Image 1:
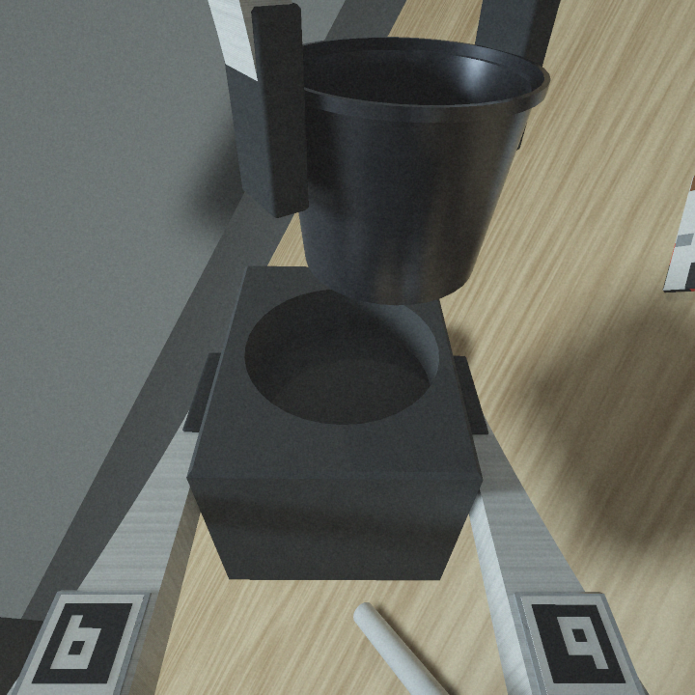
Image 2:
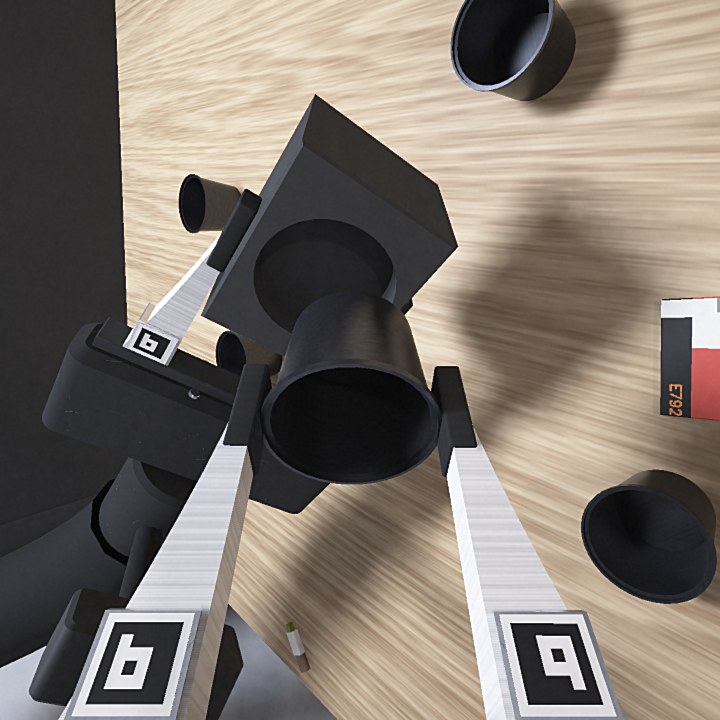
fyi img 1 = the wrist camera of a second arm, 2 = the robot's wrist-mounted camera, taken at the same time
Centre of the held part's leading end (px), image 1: [389, 253]
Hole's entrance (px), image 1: [342, 346]
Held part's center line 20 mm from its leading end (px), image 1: [397, 168]
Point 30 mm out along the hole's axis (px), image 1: [344, 250]
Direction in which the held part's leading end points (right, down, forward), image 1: [-0.02, 0.72, 0.69]
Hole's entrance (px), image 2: [325, 286]
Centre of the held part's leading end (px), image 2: [352, 341]
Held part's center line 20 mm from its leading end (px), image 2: [351, 383]
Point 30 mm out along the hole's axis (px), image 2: [320, 337]
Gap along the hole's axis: 27.8 mm
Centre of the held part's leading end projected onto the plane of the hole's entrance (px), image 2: [353, 294]
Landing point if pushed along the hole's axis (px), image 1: [380, 340]

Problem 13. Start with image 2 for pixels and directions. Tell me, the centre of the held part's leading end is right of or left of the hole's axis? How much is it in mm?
10.5 mm right

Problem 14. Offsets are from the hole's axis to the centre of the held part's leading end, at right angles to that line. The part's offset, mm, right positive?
10.5 mm

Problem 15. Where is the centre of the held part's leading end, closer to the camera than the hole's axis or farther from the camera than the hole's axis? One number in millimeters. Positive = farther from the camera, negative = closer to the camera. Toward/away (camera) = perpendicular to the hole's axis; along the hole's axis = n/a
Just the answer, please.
2.9

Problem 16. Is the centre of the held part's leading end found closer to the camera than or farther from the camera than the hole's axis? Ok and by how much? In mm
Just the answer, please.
2.9 mm farther
